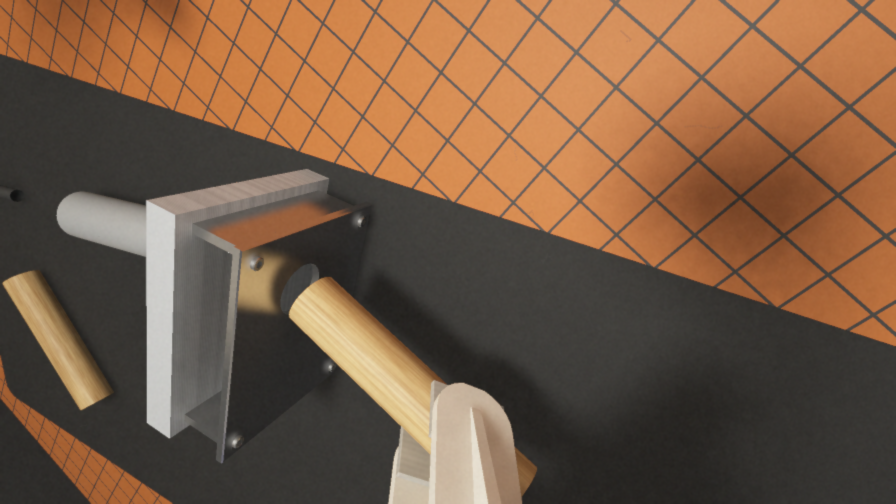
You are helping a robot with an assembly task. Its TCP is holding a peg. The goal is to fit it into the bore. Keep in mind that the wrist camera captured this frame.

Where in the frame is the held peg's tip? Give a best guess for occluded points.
[311, 298]

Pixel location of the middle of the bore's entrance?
[300, 289]

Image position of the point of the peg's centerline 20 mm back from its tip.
[356, 340]

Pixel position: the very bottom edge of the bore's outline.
[285, 314]

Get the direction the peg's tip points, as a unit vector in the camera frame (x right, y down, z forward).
[-0.75, -0.63, 0.21]

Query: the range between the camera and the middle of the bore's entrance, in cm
16.0 cm

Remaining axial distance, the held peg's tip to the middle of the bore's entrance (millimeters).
5 mm

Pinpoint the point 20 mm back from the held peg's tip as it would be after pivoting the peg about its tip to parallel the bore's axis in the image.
[363, 325]

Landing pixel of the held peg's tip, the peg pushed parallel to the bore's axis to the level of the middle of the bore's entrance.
[299, 292]

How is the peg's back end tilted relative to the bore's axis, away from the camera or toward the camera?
Away

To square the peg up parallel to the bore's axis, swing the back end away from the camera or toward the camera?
Toward

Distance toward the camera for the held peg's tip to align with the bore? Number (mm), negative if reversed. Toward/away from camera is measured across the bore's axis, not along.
0

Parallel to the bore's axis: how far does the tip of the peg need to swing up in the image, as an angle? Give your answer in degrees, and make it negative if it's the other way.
-15

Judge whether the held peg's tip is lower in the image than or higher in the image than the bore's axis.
Lower
